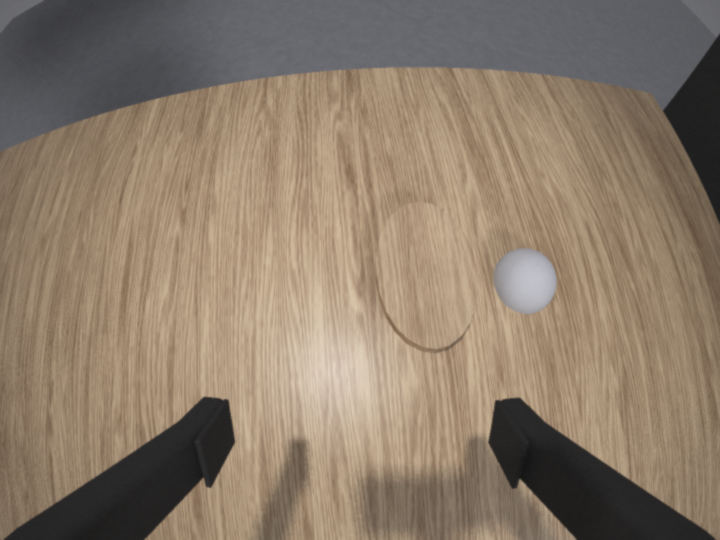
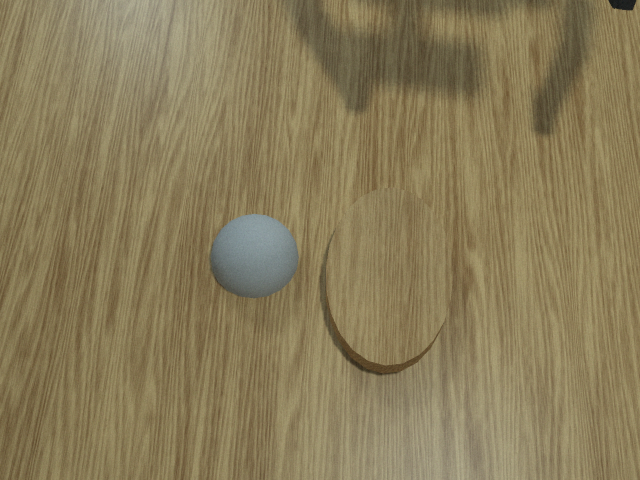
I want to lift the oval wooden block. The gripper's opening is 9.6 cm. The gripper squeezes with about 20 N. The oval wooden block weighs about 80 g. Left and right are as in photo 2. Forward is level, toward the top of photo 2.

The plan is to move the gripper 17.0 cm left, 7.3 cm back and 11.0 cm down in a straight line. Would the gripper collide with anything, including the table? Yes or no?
No
